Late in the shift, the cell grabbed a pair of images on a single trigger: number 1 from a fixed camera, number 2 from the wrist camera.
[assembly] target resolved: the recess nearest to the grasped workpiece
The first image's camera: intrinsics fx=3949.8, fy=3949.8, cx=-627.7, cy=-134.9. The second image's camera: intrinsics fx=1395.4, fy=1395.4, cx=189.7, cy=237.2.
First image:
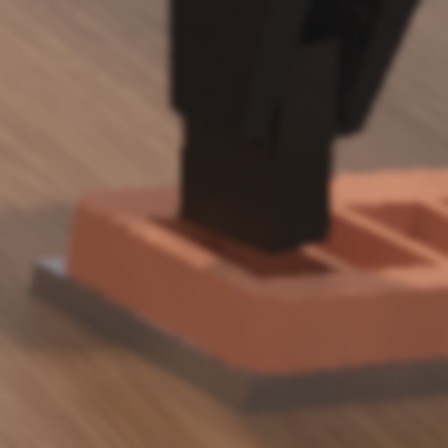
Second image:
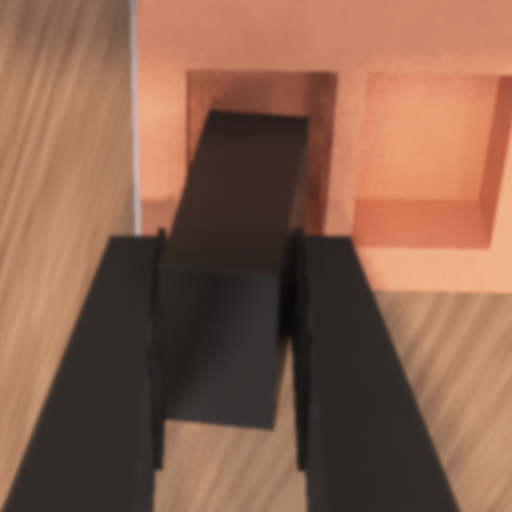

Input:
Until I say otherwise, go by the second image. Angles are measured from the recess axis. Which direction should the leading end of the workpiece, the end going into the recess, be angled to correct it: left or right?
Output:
left
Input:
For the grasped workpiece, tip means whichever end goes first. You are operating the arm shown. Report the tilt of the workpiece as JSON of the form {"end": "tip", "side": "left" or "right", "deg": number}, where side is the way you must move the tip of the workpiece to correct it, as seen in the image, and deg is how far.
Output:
{"end": "tip", "side": "left", "deg": 8}
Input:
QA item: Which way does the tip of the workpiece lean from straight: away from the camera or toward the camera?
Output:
The tip leans 5° away from the camera.
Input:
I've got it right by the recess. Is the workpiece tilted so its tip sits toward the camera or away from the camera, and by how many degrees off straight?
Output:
Tip away from the camera, 5°
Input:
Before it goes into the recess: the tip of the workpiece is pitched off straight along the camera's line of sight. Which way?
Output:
Away from the lens
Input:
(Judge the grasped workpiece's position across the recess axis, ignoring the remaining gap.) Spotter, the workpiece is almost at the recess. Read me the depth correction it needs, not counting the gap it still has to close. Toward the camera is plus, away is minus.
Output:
+1 mm
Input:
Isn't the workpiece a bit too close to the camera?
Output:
No
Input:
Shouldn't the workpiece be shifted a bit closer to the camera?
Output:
Yes
